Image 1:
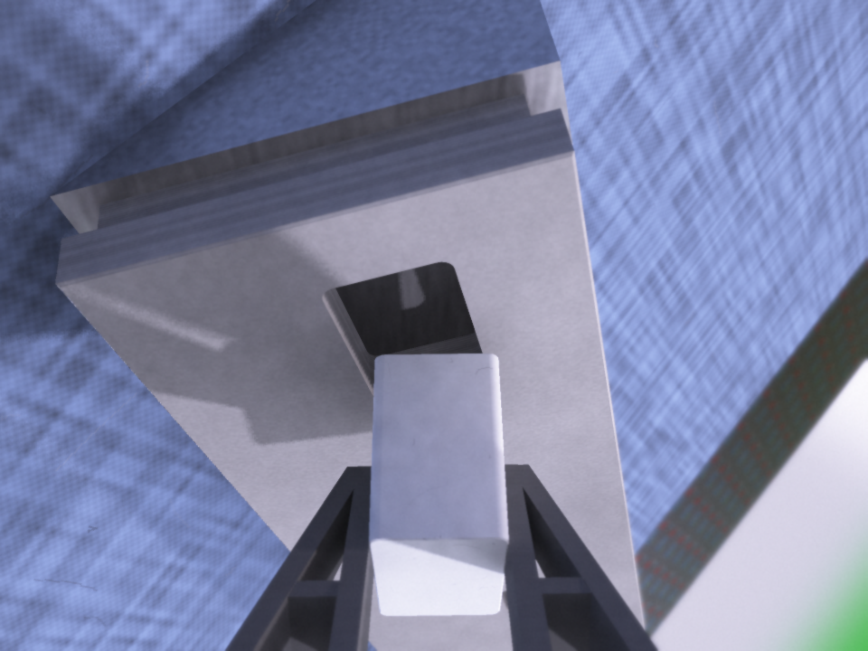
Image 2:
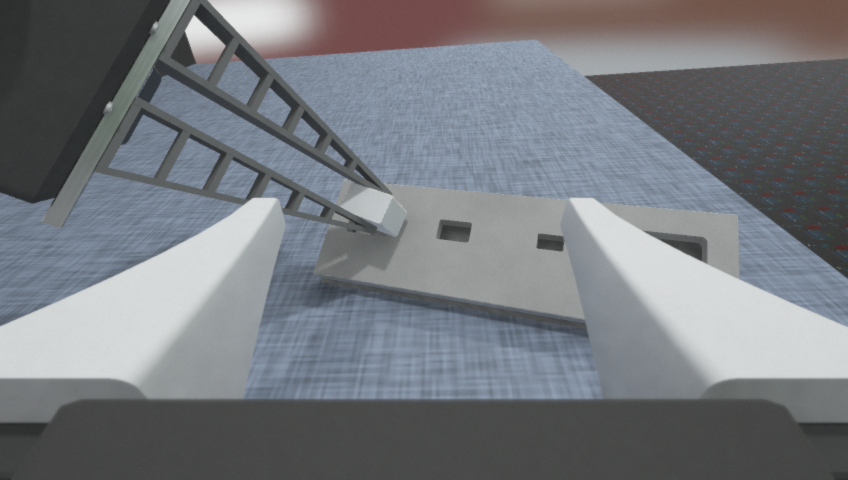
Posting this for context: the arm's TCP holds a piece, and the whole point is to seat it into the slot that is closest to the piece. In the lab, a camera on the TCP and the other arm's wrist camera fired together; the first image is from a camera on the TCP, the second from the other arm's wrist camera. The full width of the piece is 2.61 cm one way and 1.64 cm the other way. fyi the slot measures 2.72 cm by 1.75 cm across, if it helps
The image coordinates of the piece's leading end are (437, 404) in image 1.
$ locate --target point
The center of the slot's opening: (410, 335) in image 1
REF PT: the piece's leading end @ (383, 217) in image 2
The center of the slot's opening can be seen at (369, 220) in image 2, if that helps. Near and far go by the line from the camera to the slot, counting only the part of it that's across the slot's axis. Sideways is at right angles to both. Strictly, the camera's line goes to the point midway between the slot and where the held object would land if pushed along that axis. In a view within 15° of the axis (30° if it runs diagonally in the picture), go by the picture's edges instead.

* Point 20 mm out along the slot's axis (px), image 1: (428, 463)
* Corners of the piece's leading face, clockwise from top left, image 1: (374, 354), (498, 352), (491, 447), (384, 448)
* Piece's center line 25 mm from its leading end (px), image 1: (439, 573)
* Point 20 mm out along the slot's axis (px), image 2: (357, 205)
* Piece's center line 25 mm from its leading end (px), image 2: (366, 203)
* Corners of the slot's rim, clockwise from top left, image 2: (353, 205), (394, 209), (386, 236), (345, 231)
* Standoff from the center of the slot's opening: 5.2 mm
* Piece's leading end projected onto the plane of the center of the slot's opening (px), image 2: (385, 221)
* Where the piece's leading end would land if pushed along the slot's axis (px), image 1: (432, 374)

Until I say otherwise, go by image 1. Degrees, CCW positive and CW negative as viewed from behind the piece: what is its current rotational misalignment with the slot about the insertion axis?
-12°

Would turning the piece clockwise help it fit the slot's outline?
No.

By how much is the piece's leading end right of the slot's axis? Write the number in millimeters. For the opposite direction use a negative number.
2.3

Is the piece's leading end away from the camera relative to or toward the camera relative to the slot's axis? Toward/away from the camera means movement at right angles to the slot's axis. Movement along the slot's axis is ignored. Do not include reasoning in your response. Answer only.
Away

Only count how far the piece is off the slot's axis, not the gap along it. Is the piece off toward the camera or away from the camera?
away from the camera

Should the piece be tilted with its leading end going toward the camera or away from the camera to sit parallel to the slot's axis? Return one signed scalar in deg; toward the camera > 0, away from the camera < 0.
-1

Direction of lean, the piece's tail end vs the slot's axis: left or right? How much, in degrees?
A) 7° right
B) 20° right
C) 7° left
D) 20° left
C

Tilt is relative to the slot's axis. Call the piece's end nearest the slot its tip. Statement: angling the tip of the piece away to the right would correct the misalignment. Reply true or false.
false

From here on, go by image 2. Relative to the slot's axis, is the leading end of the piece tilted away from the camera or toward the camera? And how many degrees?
Away, 5°

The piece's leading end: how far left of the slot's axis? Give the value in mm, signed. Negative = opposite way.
-7.2

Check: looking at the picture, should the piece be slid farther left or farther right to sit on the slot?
Farther left
